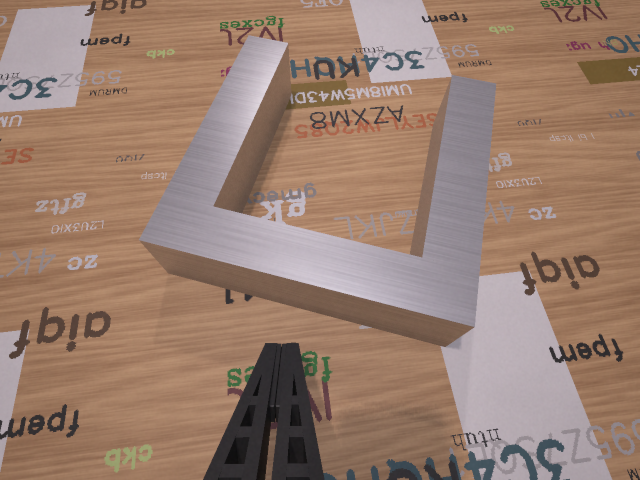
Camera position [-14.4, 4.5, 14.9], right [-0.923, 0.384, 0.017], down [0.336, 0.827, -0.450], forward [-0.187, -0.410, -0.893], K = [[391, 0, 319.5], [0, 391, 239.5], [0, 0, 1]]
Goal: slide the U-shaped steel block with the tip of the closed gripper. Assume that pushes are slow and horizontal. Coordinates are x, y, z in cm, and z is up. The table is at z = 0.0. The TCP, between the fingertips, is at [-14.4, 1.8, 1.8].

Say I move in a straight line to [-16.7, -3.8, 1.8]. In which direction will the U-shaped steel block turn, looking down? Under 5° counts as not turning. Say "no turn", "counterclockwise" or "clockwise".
clockwise
